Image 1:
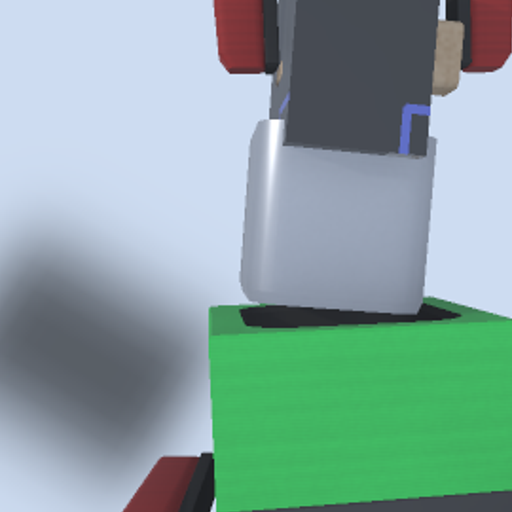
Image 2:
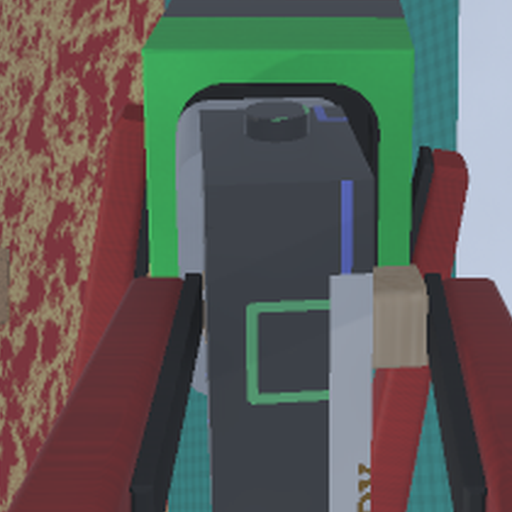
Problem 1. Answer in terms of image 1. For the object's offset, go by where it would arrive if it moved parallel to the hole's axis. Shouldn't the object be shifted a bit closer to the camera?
Yes
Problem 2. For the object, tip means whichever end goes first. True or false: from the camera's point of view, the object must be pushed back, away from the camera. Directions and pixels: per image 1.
False
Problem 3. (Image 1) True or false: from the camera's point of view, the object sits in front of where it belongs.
False
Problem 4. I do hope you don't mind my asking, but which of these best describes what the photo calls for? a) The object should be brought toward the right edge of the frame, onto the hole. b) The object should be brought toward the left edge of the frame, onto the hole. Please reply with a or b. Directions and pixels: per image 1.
a
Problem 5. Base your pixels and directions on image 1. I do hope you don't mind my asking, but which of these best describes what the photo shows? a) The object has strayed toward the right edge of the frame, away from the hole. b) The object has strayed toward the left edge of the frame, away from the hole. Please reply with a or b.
b
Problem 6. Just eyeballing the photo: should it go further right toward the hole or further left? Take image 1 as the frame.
It should go further right.
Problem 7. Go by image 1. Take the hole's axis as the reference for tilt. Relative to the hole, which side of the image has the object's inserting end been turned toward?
Left
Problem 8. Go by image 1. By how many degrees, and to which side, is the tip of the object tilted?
7° to the left
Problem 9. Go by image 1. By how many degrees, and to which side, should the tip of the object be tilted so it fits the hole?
7° to the right
